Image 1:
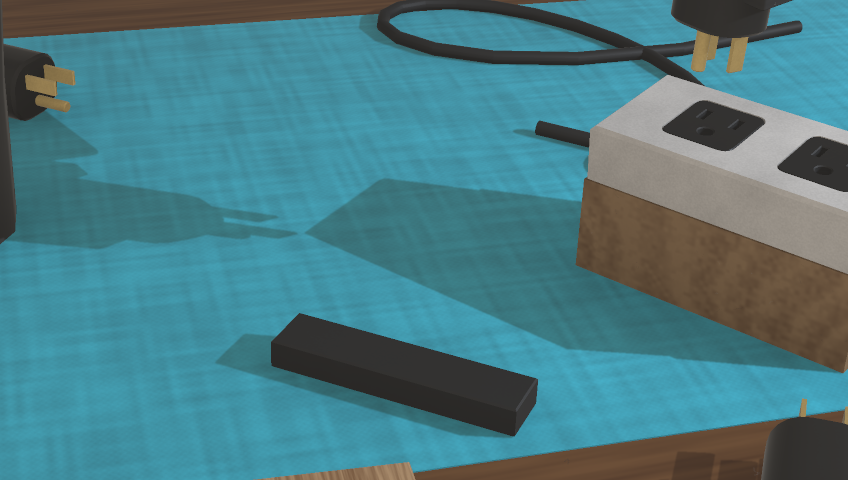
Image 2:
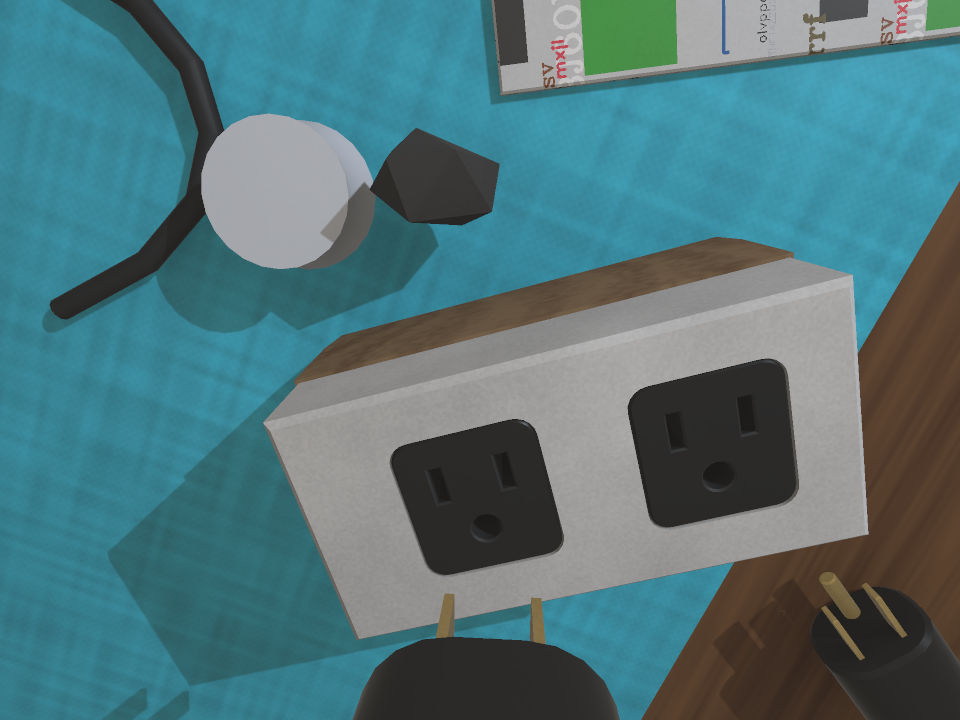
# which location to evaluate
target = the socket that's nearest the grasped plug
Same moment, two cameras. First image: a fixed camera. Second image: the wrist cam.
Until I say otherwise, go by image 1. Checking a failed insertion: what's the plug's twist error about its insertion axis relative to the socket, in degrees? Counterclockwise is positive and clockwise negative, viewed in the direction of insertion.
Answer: -16°
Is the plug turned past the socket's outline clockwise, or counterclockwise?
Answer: clockwise
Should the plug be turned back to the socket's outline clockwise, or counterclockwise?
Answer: counterclockwise
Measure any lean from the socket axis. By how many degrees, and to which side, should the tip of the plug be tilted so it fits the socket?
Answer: 4° to the right
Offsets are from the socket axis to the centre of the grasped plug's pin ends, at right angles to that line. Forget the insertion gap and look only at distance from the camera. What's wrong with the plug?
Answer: Too close to the camera.
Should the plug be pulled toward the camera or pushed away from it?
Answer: pushed
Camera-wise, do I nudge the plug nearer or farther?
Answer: farther
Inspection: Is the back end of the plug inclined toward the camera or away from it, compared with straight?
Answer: The back end is inclined 8° away from the camera.
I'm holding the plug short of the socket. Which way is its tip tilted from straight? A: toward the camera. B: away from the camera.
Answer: A
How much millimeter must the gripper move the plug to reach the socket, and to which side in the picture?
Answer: 3.5 mm to the right
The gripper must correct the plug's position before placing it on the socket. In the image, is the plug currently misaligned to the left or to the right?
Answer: To the left
